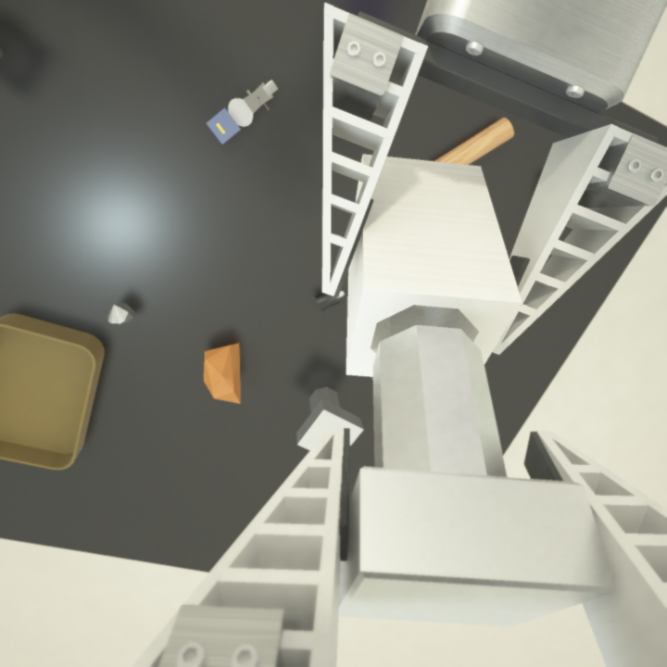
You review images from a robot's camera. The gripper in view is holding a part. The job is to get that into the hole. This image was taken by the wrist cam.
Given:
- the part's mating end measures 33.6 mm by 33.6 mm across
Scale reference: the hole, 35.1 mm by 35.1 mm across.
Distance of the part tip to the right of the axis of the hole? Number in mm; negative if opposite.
0.1

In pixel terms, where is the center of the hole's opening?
(422, 340)

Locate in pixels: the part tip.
(425, 358)

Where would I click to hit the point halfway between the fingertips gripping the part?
(437, 445)

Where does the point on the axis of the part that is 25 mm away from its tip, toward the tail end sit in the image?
(432, 425)

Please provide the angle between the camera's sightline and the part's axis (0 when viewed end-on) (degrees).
54°

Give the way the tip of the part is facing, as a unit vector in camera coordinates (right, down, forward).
[0.04, -0.77, 0.63]

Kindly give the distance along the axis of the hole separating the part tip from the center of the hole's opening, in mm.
8.2 mm

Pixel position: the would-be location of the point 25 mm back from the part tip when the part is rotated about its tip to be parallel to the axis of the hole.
(432, 425)

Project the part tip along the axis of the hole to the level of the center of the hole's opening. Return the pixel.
(423, 339)
